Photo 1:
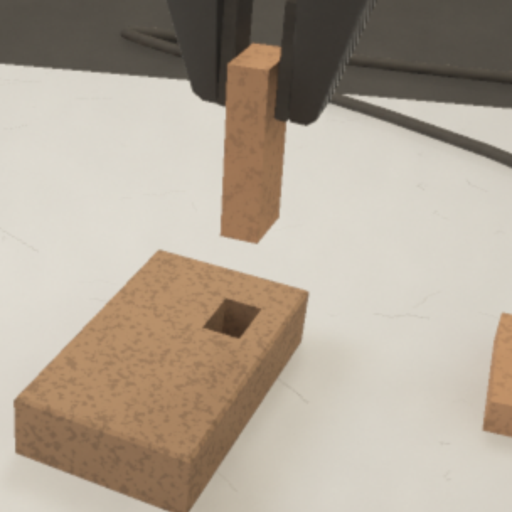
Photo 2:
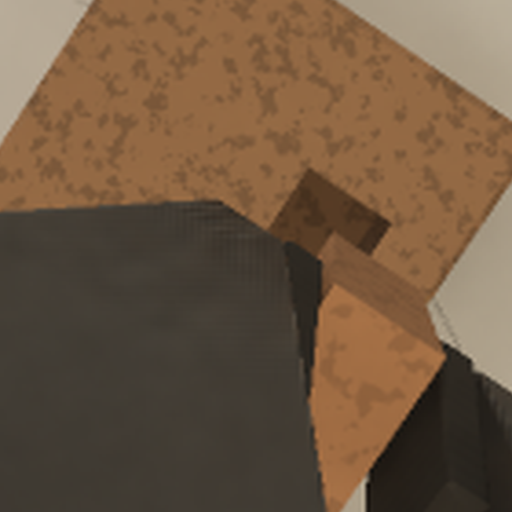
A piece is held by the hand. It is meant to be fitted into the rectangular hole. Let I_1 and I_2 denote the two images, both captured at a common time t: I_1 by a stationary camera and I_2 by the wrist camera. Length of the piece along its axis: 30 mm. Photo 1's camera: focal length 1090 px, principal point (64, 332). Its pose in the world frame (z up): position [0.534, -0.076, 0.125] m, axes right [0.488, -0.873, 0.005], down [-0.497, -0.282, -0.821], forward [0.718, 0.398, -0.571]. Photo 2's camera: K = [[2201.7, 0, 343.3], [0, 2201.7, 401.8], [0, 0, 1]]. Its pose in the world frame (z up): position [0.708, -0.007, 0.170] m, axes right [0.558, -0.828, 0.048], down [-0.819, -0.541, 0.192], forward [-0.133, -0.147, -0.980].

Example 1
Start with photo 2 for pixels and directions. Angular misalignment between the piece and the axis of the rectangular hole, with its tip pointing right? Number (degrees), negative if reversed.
2
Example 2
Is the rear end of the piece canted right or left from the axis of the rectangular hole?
left
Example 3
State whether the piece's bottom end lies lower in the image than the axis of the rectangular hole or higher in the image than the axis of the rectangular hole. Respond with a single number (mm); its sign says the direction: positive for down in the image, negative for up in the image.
1.9
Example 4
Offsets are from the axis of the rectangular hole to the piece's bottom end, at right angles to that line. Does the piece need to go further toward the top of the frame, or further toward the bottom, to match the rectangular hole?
Further toward the top
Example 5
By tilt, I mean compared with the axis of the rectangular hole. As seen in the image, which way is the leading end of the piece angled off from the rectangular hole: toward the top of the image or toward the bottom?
bottom
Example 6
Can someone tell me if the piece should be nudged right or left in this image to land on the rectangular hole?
It should be nudged left.
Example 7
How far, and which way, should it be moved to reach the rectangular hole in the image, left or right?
0.8 mm left
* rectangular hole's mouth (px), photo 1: (232, 318)
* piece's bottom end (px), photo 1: (250, 226)
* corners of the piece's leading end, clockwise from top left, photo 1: (243, 210), (279, 217), (257, 244), (220, 236)
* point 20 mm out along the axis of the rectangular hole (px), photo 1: (243, 222)
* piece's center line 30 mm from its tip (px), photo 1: (260, 56)
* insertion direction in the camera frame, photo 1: [0.00, 0.82, 0.57]
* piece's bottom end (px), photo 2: (330, 330)
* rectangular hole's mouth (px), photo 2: (307, 260)
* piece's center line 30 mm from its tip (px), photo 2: (331, 408)
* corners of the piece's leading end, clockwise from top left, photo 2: (333, 231), (420, 290), (326, 428), (239, 371)
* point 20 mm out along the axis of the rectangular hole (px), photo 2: (317, 301)
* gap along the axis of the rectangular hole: 20.2 mm
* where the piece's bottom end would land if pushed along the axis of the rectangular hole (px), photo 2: (318, 286)
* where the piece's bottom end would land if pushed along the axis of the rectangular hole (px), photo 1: (238, 323)
